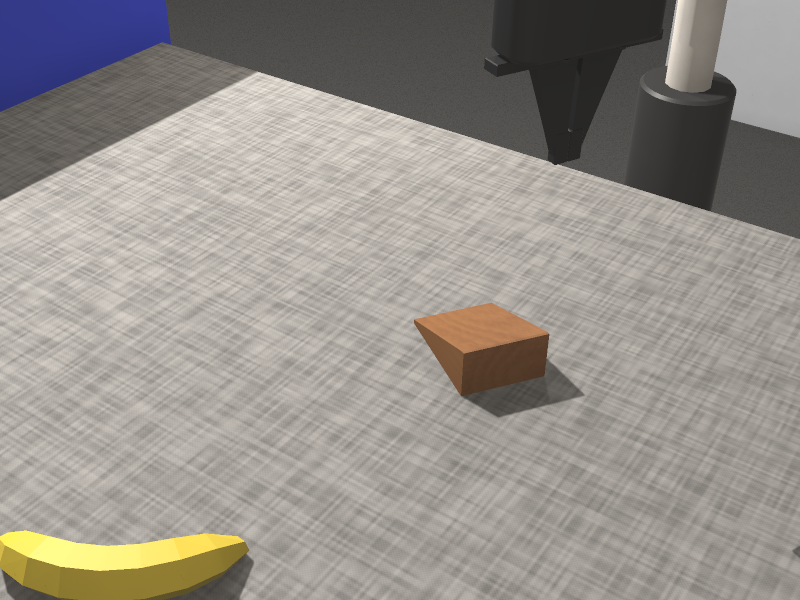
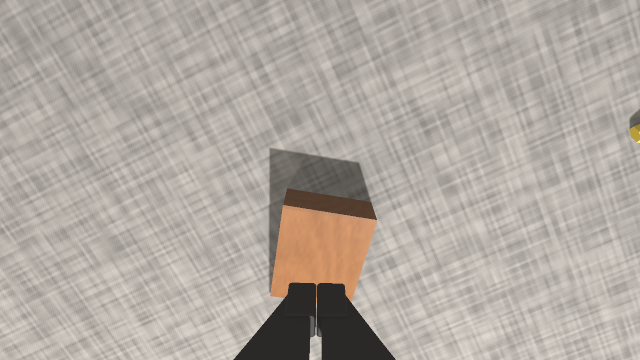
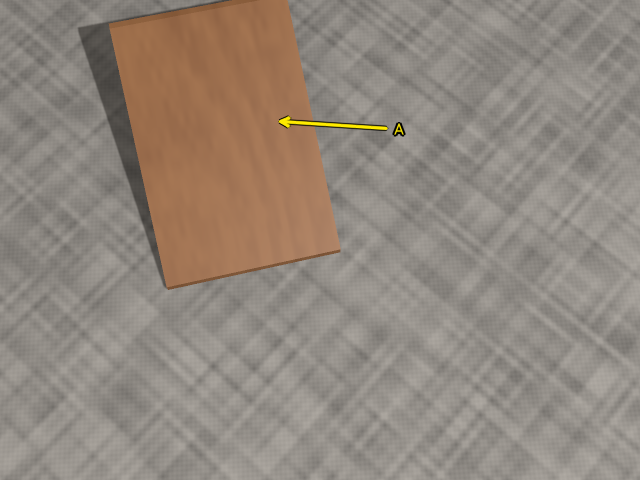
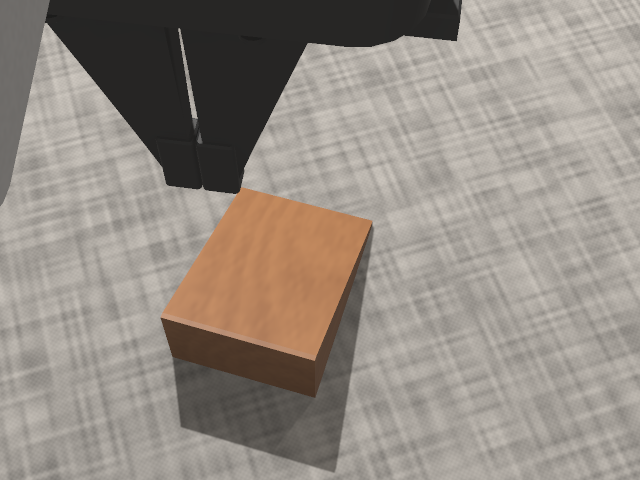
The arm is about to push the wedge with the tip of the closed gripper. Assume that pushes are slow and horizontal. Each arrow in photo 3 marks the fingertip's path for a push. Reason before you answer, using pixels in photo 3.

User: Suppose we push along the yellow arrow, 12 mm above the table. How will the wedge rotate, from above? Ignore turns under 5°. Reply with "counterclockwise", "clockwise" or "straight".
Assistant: Center of mass: [221, 117]
Path: [386, 128] to [280, 121]
The line of the push goes through the center of mass.
That leaves almost no lever to turn it.
Answer: straight
